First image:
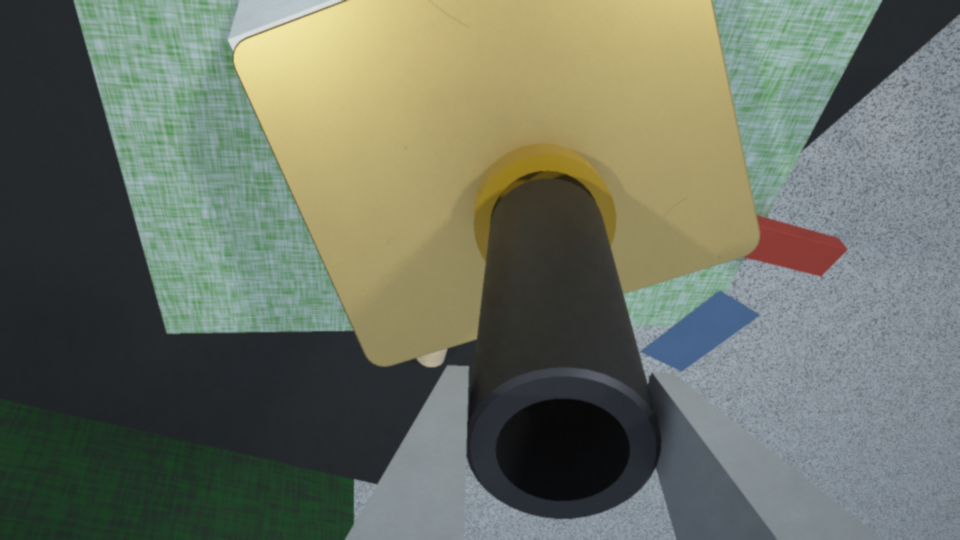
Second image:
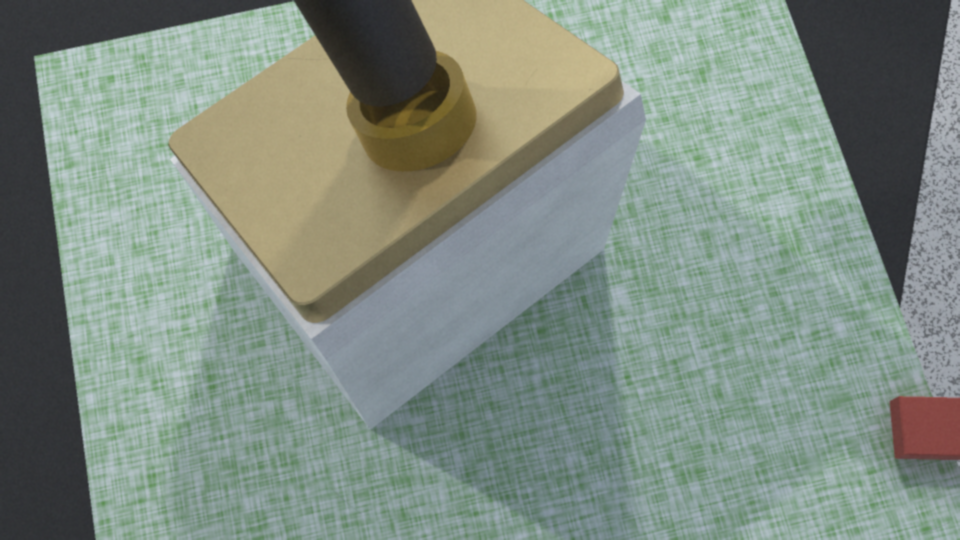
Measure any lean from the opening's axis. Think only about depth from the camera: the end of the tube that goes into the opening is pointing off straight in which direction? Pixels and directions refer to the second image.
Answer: Away from the camera

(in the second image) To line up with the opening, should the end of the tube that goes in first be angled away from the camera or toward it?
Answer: toward

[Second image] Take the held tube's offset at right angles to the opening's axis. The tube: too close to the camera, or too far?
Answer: Too far

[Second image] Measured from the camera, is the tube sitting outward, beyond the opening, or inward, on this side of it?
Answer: Outward

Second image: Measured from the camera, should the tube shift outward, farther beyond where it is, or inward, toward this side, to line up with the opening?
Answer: Inward

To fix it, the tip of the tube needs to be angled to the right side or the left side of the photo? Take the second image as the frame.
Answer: It needs to be angled to the left side.

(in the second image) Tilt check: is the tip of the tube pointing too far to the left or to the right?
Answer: right
